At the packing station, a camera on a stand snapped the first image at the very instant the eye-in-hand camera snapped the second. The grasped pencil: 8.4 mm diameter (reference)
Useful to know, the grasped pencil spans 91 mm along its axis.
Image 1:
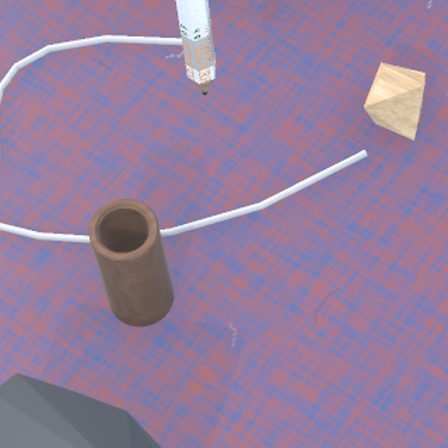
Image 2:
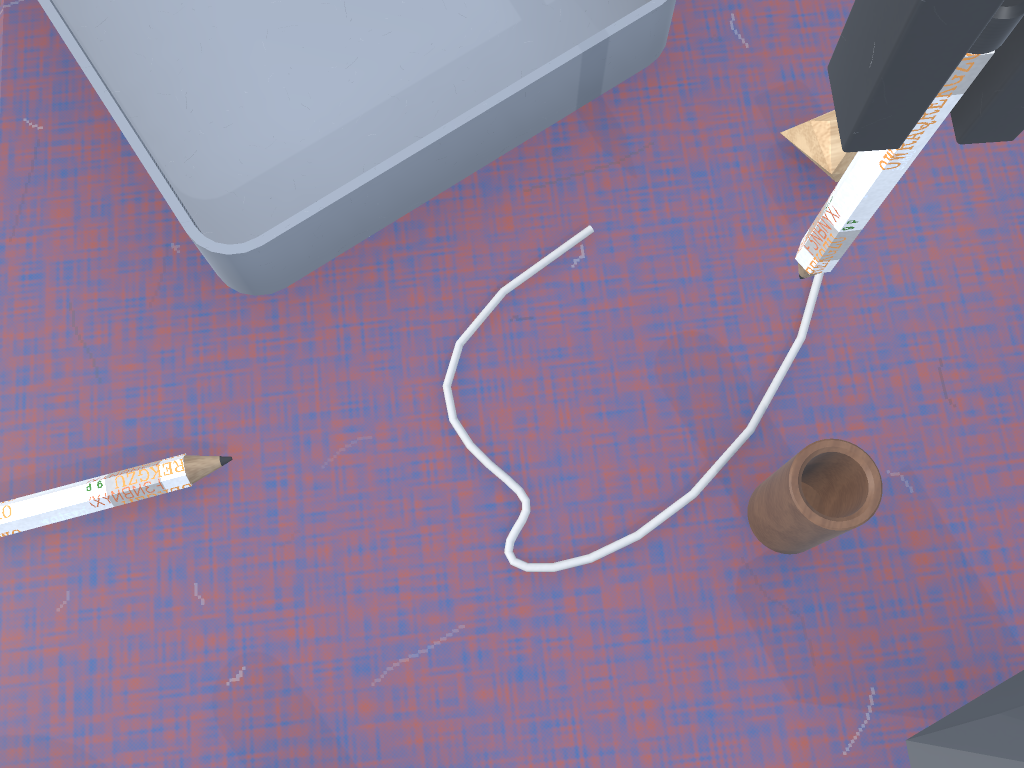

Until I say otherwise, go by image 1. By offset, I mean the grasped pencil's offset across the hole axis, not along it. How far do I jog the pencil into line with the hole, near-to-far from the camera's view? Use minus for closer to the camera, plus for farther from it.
-30 mm
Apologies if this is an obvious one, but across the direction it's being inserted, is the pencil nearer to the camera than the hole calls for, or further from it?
further
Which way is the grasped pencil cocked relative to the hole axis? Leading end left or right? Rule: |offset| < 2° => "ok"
ok
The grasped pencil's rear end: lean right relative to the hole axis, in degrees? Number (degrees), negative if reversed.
1
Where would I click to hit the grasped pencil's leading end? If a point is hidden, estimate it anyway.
[205, 94]
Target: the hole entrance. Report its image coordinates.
[123, 228]
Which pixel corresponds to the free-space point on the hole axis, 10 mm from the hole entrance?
[118, 209]
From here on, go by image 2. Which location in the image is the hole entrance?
[836, 483]
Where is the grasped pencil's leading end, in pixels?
[801, 277]
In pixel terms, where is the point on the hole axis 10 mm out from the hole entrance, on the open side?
[851, 474]
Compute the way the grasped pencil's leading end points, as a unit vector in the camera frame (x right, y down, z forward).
[0.01, 0.29, 0.96]
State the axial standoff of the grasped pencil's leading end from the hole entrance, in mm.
10 mm
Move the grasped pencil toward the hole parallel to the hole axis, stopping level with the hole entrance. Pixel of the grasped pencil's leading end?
[788, 295]
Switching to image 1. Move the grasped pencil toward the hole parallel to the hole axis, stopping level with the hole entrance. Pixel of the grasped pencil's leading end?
[208, 115]
